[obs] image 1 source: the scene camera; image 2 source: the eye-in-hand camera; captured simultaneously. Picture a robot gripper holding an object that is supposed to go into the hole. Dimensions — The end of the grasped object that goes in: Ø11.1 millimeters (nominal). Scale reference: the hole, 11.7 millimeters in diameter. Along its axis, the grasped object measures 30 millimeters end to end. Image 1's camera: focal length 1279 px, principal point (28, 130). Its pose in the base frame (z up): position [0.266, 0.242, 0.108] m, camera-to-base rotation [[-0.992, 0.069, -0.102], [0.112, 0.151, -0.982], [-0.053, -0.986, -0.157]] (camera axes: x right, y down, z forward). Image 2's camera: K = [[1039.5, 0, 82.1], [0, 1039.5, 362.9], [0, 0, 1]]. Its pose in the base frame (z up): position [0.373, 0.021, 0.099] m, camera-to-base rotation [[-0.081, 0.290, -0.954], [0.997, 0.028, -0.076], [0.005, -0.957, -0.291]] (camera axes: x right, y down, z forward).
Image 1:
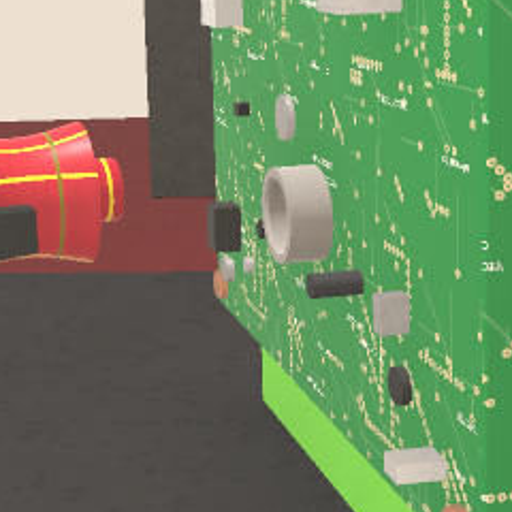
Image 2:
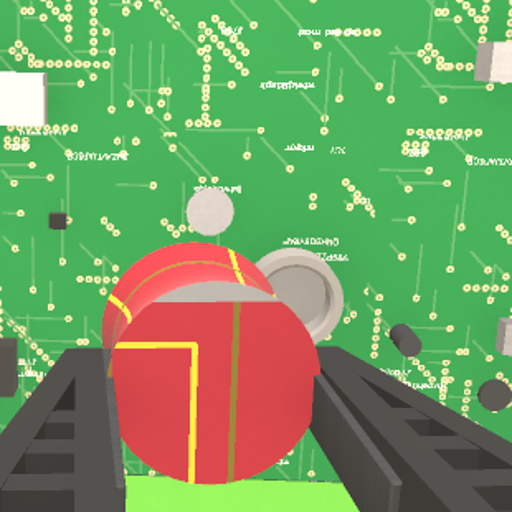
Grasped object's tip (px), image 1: (115, 188)
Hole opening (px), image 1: (275, 215)
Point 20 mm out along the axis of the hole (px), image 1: (156, 224)
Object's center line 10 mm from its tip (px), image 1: (60, 194)
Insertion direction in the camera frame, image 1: [0.99, -0.07, 0.10]
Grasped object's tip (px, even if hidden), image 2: (187, 320)
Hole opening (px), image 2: (294, 303)
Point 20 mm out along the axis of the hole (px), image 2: (310, 335)
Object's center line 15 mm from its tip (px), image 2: (199, 349)
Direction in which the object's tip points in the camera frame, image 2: [-0.01, -0.29, 0.96]
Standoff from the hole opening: 23.3 mm
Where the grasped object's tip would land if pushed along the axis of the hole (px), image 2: (184, 284)
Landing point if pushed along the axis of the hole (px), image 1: (244, 179)

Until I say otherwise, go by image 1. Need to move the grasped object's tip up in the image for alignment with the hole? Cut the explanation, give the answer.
No

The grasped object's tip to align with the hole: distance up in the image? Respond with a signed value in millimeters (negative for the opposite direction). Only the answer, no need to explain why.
-6.6

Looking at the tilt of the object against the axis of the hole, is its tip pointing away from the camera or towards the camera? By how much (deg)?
5 deg away

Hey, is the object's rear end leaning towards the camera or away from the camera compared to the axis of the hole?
Towards

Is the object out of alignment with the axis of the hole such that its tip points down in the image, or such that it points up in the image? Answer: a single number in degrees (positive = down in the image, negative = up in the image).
-1

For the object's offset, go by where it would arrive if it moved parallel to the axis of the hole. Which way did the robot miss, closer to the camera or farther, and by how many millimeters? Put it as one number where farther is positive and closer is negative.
+16.9 mm

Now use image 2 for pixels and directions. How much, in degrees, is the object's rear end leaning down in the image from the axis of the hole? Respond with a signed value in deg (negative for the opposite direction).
0
